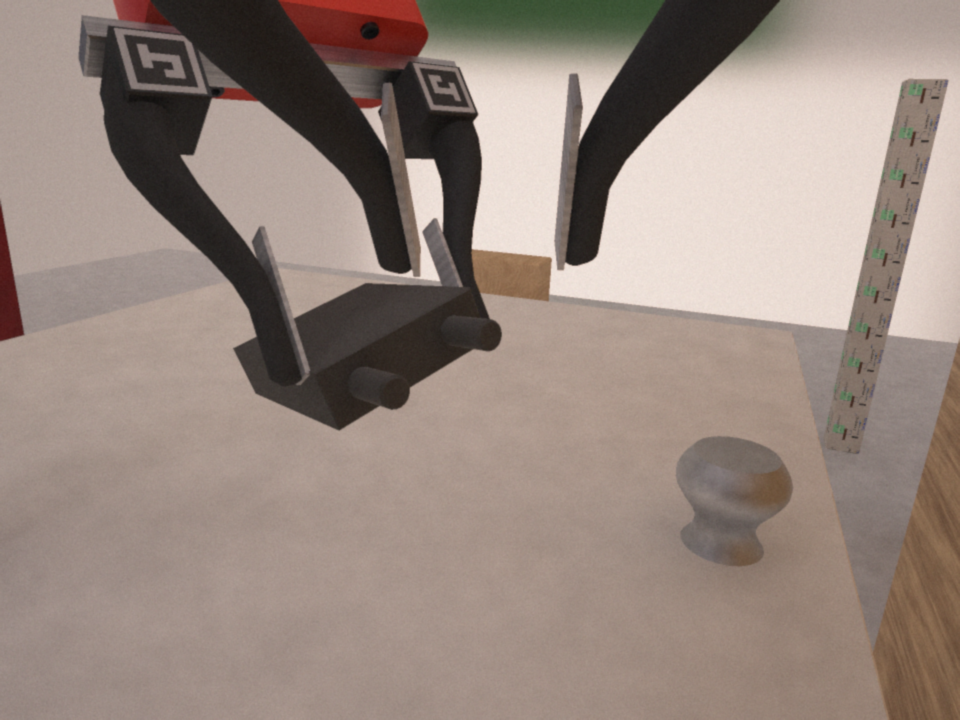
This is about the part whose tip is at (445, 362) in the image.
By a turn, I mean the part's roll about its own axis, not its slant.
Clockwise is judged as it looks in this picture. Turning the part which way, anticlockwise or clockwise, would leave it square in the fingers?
clockwise
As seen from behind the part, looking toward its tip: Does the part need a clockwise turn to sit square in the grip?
no
